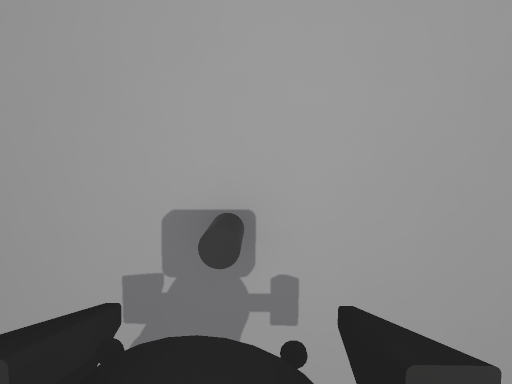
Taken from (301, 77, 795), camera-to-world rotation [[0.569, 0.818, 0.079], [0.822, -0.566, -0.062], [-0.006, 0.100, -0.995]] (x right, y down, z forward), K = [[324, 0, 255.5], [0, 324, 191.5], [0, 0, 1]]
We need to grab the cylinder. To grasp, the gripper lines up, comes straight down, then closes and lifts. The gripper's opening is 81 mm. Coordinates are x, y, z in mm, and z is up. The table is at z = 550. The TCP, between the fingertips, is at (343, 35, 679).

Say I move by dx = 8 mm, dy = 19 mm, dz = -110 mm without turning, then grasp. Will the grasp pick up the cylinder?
No.

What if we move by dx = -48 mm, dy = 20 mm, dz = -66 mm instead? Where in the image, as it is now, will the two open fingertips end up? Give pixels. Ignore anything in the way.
(147, 170) and (291, 172)

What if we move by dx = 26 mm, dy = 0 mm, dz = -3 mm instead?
(165, 362) and (372, 365)

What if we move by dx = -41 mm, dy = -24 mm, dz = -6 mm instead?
(14, 256) and (223, 259)
